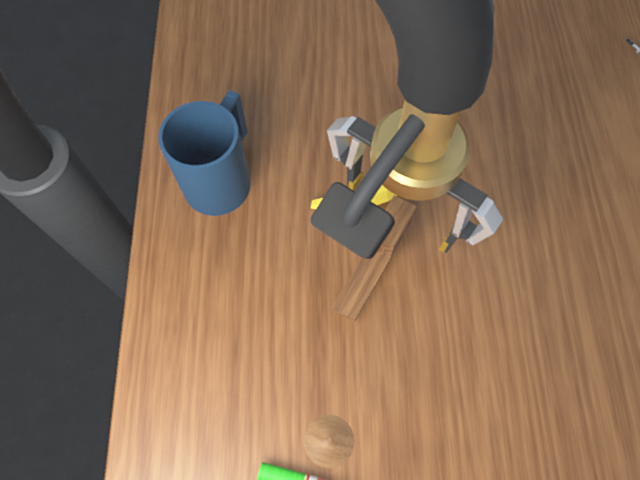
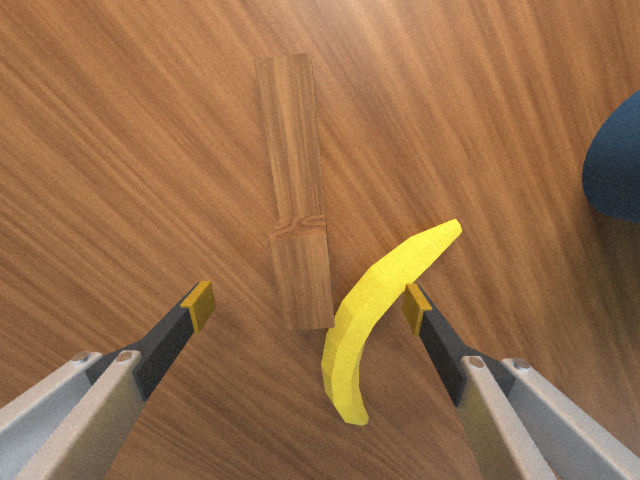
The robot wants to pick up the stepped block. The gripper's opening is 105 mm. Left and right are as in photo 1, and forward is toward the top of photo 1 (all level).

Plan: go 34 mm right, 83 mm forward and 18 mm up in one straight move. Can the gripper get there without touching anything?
Yes
